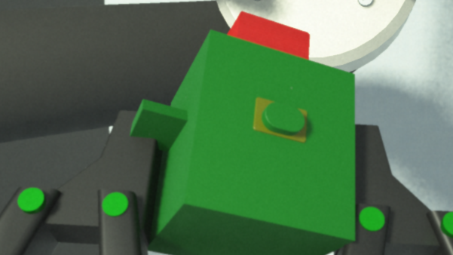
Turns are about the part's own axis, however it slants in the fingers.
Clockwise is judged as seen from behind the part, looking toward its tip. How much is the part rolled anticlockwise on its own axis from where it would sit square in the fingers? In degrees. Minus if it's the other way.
-19.3
